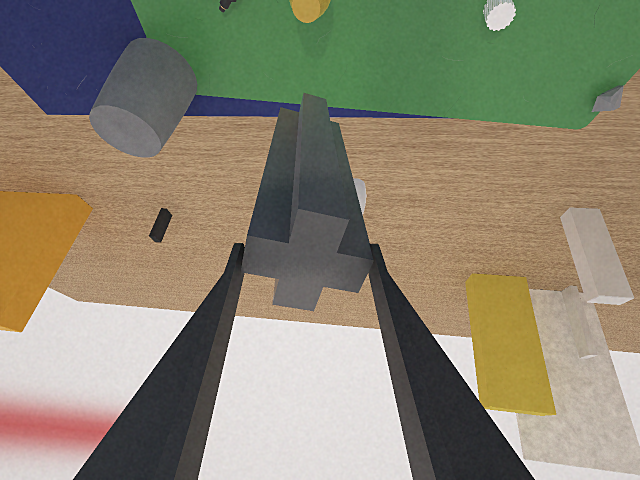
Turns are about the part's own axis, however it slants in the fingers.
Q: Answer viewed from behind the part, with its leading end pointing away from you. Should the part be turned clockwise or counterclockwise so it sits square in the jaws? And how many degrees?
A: counterclockwise, 13.8°

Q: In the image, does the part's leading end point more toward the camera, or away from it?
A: away
